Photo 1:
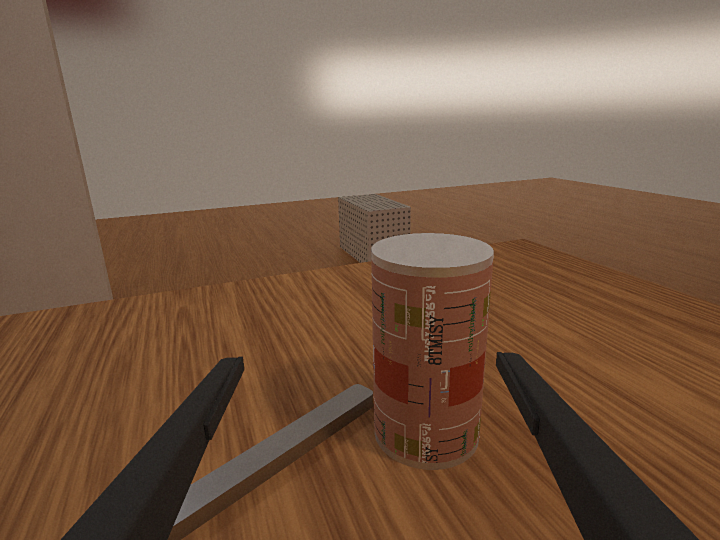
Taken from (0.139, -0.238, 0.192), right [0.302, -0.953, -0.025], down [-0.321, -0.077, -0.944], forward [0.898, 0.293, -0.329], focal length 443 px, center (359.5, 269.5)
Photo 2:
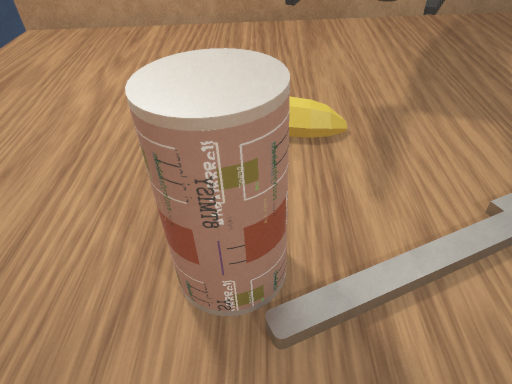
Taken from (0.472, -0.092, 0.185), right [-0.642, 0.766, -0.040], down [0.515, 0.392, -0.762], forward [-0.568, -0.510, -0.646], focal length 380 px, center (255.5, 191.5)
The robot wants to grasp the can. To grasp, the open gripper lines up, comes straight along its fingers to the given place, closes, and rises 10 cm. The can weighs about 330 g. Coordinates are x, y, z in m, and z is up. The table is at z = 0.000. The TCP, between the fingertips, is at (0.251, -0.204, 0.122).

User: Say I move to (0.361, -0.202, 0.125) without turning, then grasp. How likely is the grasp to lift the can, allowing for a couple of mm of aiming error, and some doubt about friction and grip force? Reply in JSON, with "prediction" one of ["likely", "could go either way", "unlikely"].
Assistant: {"prediction": "could go either way"}
